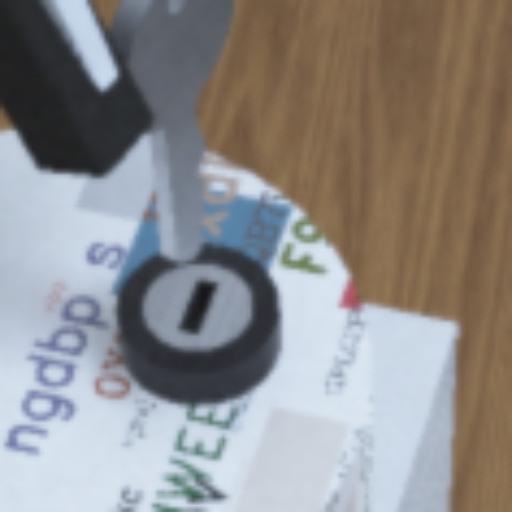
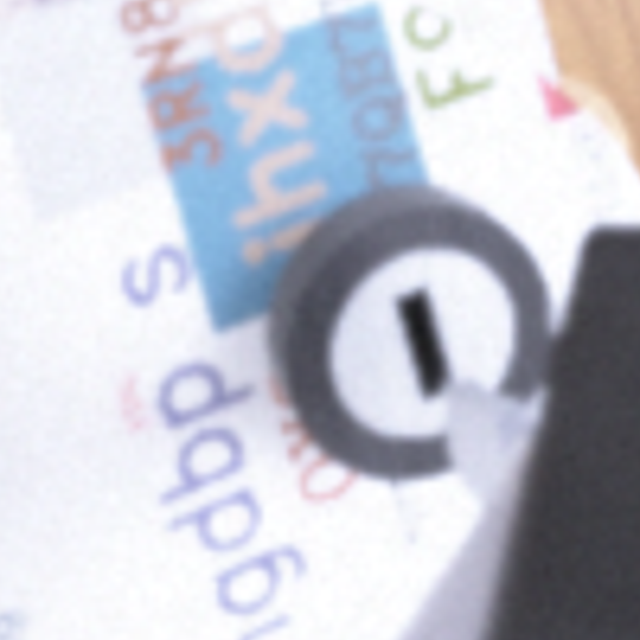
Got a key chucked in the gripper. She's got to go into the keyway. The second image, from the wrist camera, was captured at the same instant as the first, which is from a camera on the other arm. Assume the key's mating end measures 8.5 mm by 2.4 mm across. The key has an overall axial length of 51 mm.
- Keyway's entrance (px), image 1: [198, 306]
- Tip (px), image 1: [188, 251]
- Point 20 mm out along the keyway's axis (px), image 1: [189, 208]
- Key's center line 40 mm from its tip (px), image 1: [170, 32]
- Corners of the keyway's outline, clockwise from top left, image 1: [197, 278], [218, 283], [198, 335], [177, 330]
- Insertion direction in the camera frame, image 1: [0.02, 0.60, 0.80]
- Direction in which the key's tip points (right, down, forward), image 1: [0.02, 0.60, 0.80]
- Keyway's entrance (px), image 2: [424, 343]
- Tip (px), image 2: [459, 397]
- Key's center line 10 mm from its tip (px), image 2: [502, 450]
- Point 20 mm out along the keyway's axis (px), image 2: [504, 438]
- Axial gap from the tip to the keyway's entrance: 11.4 mm
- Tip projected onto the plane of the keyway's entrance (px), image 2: [417, 346]
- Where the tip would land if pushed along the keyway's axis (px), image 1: [193, 305]
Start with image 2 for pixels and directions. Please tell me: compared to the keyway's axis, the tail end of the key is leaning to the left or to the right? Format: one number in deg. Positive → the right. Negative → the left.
0
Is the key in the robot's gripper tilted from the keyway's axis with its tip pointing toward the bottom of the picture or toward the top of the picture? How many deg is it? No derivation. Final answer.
0 degrees
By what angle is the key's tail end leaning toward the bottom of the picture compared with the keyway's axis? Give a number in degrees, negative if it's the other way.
0
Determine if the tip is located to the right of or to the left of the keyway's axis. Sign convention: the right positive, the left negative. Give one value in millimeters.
-0.6
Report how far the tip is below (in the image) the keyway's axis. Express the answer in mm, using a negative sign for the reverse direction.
+0.2
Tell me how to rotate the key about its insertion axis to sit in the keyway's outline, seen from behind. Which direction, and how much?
Counterclockwise, 16 degrees
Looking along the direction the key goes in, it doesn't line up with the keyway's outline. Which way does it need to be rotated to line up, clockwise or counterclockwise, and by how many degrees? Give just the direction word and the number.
counterclockwise 16
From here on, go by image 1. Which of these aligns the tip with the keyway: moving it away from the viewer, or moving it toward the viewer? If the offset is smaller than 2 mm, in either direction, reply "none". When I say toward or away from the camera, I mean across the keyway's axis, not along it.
none
